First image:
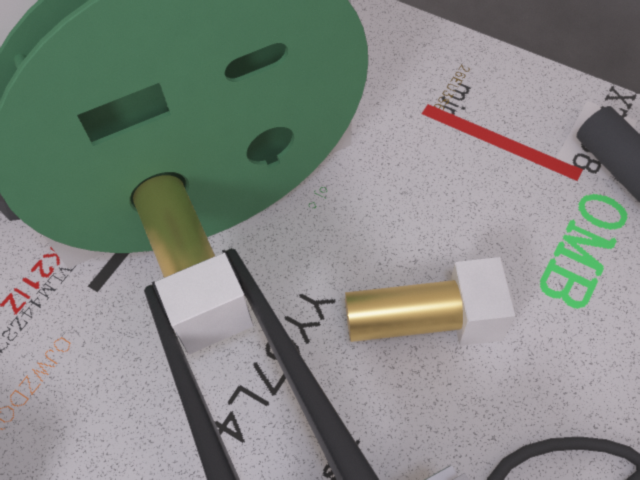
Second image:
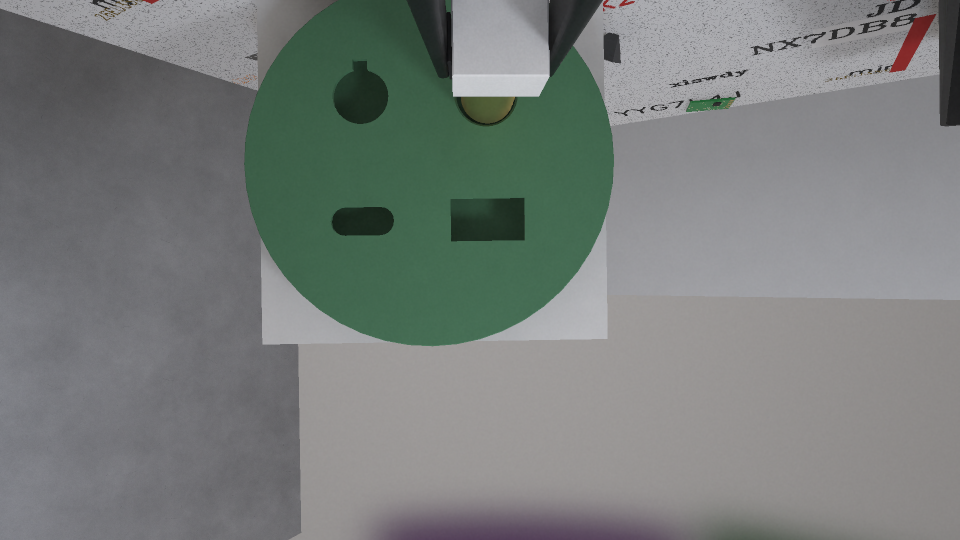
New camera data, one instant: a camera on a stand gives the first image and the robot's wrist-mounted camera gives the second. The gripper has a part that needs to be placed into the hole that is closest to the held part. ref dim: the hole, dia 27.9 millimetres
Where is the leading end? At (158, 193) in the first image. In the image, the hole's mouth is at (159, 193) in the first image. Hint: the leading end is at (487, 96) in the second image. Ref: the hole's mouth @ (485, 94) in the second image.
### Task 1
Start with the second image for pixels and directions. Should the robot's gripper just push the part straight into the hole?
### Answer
Not yet. Swing the part's tail end 2° left, pivoting on its leading end. Move the part 1.2 mm to the far side. Then push it straight in.
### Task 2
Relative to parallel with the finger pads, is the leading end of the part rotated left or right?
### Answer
left
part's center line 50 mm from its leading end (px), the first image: (193, 275)
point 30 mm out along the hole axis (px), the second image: (487, 70)
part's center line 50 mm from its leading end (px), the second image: (494, 57)
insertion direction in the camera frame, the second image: [-0.01, 0.00, 1.00]
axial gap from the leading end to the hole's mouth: 0.7 mm
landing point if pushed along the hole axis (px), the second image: (487, 97)
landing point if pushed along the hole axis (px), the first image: (158, 192)
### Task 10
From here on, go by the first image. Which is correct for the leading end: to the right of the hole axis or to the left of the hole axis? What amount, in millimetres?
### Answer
left, 0.5 mm
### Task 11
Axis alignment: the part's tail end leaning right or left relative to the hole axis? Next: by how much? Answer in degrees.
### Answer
left, 2°
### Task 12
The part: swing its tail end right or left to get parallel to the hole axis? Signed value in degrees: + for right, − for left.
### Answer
2
